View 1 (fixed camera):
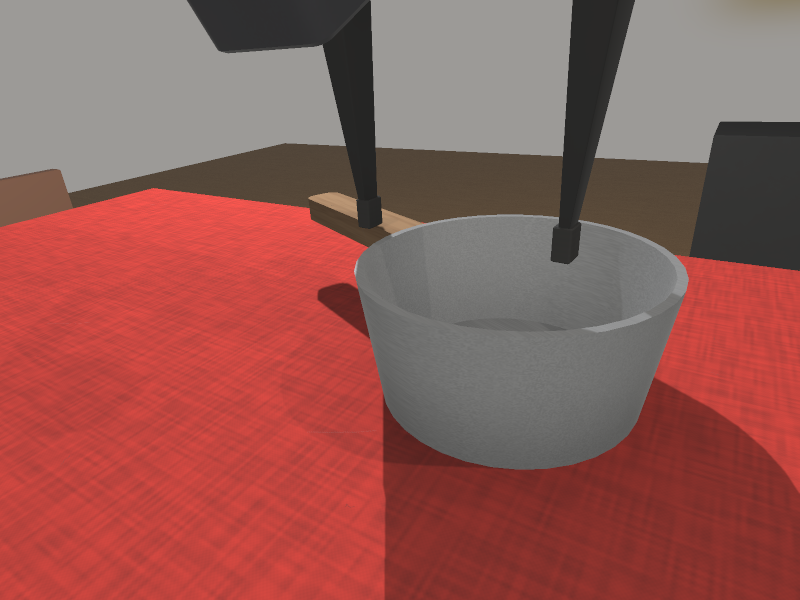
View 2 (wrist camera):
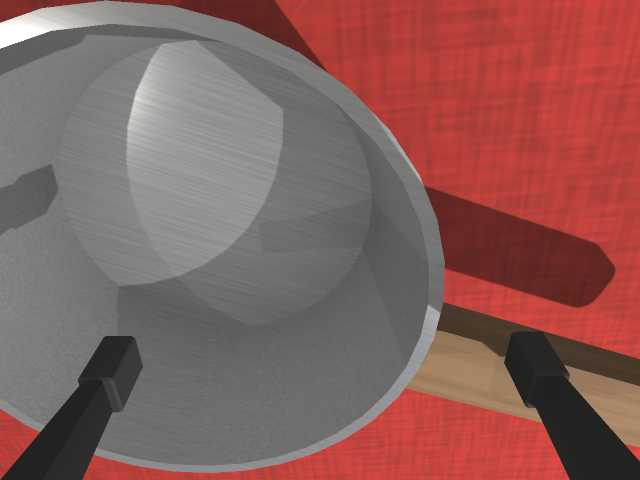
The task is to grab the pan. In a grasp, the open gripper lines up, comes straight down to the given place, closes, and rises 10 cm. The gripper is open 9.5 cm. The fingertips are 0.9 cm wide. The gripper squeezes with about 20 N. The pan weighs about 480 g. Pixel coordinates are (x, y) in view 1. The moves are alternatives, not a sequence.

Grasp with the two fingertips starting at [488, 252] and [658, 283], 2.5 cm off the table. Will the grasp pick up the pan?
No.

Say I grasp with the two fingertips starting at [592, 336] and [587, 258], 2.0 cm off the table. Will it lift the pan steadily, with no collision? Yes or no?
No
